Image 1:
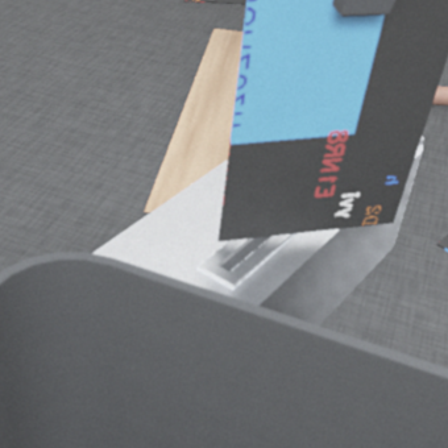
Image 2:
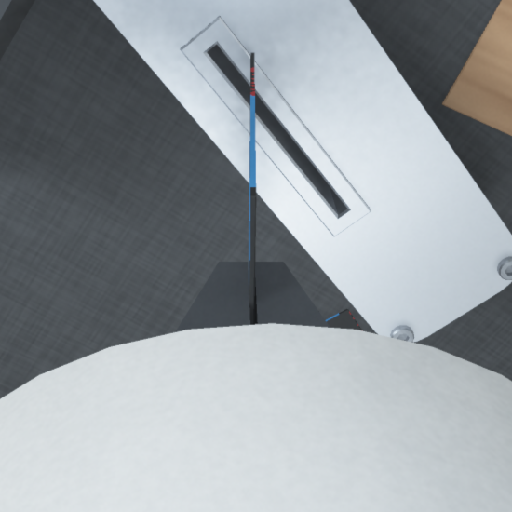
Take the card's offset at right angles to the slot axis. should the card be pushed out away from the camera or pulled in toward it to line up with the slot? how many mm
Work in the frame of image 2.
pulled in toward the camera, 4.2 mm

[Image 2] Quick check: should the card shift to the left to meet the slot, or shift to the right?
It should shift to the right.

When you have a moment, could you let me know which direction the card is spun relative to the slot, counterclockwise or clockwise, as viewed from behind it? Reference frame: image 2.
Clockwise

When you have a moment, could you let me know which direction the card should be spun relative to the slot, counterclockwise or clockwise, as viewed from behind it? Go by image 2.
Counterclockwise

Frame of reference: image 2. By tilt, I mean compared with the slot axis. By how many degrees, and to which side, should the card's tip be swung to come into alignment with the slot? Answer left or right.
2 degrees, left

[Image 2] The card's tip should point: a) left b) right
a

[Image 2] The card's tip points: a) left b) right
b
